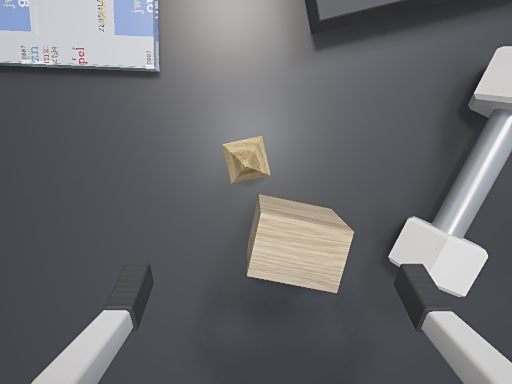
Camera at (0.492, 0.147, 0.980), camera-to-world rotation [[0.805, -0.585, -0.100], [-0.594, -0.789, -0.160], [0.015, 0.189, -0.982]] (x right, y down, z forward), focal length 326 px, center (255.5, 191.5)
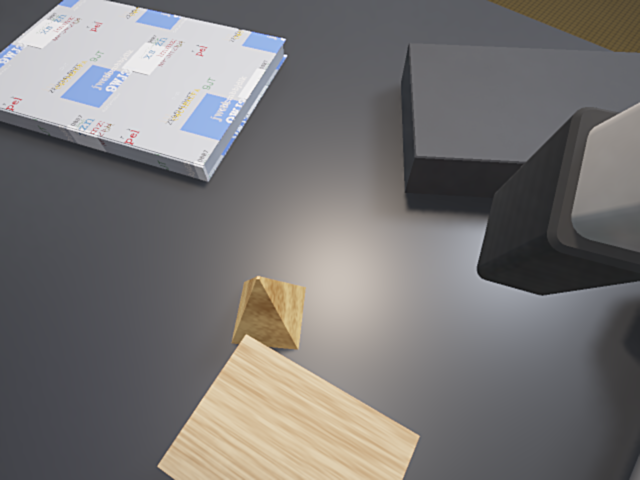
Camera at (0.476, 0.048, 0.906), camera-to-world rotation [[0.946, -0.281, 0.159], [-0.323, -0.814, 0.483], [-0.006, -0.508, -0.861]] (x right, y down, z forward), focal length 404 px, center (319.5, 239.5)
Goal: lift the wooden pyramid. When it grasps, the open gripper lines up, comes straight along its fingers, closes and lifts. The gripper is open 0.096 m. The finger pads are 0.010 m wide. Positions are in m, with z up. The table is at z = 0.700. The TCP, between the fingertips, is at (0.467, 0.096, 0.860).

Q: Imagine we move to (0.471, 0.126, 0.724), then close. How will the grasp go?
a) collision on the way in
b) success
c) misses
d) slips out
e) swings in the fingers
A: b

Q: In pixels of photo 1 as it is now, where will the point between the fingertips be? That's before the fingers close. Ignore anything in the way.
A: (245, 166)

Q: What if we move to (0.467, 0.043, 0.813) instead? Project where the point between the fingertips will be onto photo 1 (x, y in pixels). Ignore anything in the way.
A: (323, 307)

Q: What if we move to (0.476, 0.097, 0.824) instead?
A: (285, 230)

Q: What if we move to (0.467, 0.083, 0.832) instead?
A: (287, 267)

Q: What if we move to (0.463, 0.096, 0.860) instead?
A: (266, 278)
